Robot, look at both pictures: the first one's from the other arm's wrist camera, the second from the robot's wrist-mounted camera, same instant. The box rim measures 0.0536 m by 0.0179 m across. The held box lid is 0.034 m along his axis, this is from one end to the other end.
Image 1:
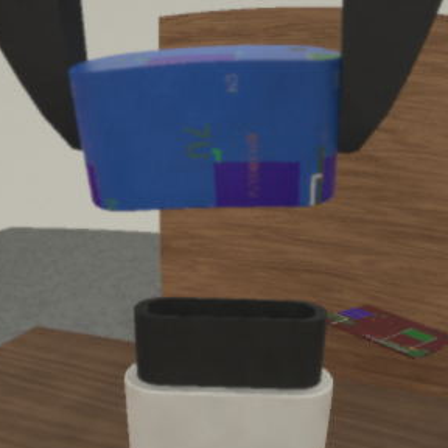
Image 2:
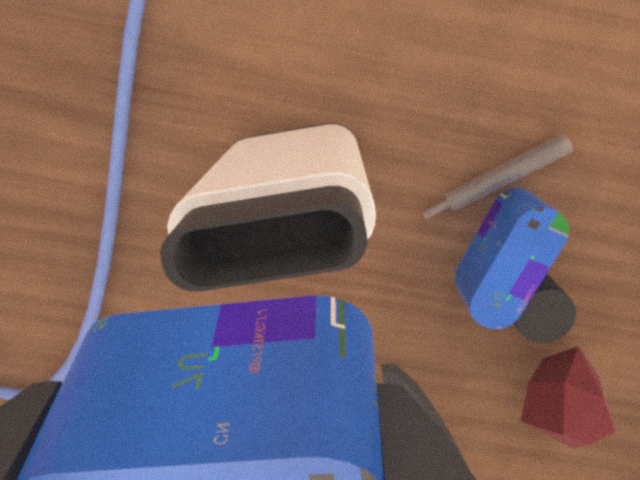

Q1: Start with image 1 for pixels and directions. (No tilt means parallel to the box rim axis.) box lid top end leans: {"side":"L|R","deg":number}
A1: {"side":"L","deg":3.5}
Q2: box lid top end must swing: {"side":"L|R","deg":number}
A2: {"side":"R","deg":3.5}
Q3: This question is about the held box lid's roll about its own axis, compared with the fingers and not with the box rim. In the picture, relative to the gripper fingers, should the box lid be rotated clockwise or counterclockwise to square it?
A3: It should be rotated clockwise.
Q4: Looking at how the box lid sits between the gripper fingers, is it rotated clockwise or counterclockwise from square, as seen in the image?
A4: Counterclockwise
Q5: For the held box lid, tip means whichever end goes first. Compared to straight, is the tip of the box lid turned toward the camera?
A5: No
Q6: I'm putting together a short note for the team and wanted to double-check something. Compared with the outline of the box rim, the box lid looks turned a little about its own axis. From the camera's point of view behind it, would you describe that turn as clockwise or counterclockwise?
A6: Clockwise
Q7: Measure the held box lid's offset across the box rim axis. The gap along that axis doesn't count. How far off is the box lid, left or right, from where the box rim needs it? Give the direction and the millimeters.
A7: 5.3 mm left
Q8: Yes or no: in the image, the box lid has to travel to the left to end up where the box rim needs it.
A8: No
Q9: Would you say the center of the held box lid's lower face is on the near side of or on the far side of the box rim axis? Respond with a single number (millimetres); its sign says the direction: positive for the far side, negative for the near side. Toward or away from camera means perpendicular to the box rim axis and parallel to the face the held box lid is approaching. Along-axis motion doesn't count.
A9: -7.7
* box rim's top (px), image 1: [230, 307]
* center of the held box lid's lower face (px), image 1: [212, 188]
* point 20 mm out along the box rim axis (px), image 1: [232, 236]
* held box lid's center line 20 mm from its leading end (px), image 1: [207, 110]
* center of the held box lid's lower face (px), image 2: [227, 344]
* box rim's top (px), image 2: [263, 249]
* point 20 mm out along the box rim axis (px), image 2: [253, 280]
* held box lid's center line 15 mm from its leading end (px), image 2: [215, 406]
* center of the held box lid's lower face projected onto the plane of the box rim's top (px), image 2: [249, 279]
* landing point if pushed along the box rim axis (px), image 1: [210, 316]
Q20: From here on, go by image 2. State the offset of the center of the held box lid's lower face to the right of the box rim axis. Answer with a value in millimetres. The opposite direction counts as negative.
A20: -0.8
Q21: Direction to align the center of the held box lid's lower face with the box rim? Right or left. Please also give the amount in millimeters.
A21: 0.8 mm right
